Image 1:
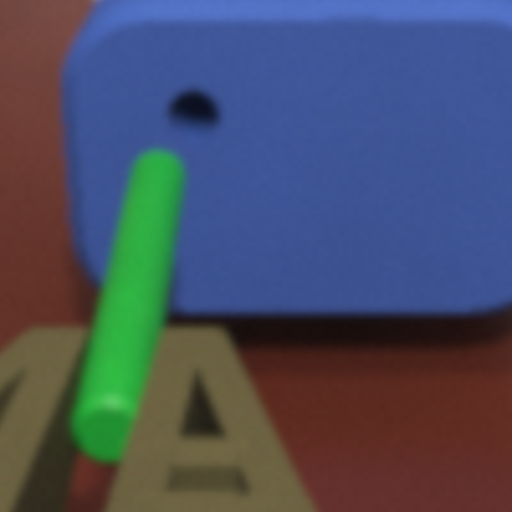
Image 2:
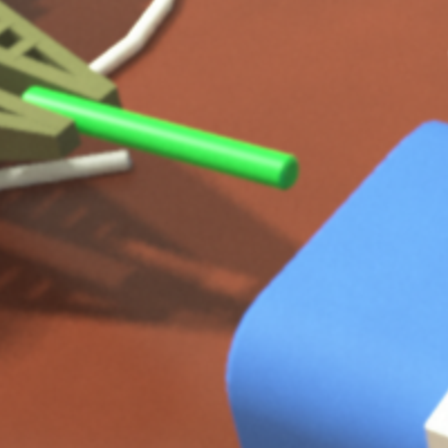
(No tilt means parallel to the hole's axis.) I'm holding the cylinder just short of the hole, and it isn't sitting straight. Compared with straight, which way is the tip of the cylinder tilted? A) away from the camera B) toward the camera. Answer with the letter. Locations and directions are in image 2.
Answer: A

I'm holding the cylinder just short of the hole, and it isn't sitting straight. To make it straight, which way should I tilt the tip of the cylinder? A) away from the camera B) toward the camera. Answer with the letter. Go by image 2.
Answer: B

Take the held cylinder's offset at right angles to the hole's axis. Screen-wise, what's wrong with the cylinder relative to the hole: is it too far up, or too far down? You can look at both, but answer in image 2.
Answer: It's too far up on the screen.

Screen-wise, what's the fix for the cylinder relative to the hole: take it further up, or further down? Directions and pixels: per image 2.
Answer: Take it further down on the screen.
